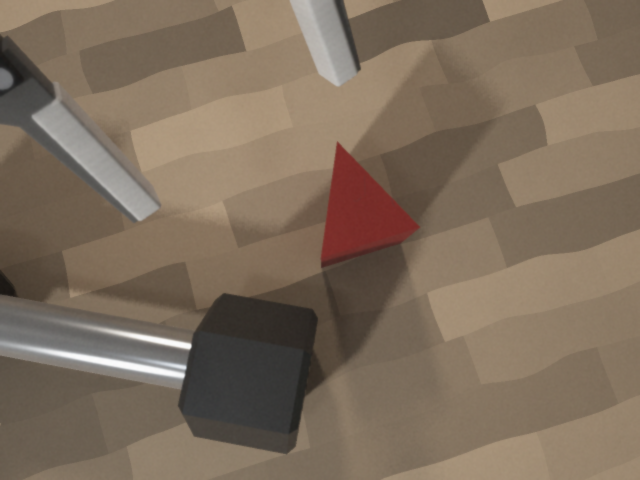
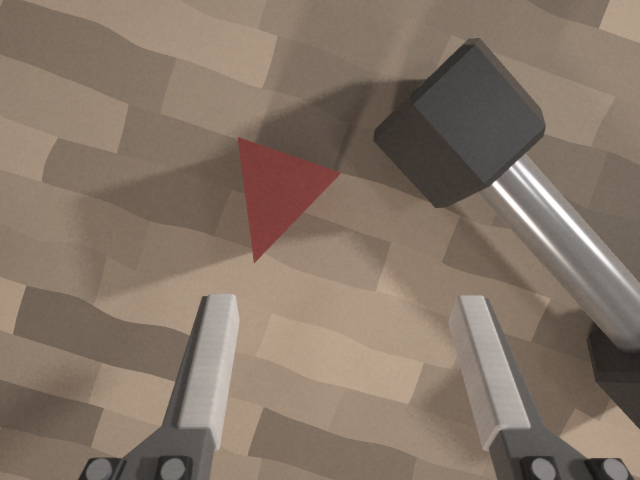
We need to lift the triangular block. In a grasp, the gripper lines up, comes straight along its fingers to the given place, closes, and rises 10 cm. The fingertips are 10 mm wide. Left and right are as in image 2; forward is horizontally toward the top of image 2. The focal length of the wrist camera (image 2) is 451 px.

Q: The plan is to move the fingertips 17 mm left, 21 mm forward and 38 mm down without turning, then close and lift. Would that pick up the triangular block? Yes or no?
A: No

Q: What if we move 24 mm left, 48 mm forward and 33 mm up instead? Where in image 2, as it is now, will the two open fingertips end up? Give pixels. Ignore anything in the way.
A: (95, 128) and (395, 131)
